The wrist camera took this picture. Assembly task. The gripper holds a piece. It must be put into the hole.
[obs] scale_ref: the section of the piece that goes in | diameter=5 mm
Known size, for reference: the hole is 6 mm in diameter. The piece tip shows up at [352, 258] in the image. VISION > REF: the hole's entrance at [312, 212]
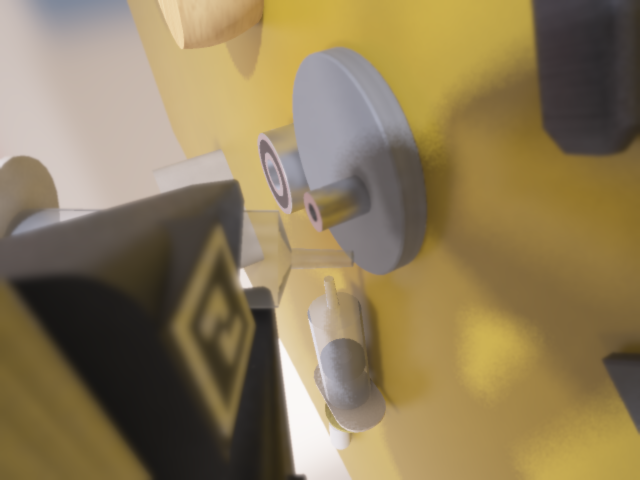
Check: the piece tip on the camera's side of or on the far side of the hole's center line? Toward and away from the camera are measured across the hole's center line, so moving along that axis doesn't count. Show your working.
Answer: Tip at [352, 258], hole at [312, 212]
Gap along the axis ≈ 1.0 mm
Pushed straight in, it lands at [356, 257]
Its miss has a component of 23.5 px towards the camera
Scale that way ≈ 1.16 px/mm
Offset = 23.5 / 1.16 = 20.3 mm
=> camera's side
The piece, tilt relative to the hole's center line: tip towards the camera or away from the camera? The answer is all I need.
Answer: towards
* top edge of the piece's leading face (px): [352, 250]
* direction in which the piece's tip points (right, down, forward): [1.00, 0.00, 0.09]
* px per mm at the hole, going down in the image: 3.5
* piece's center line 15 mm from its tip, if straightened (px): [296, 282]
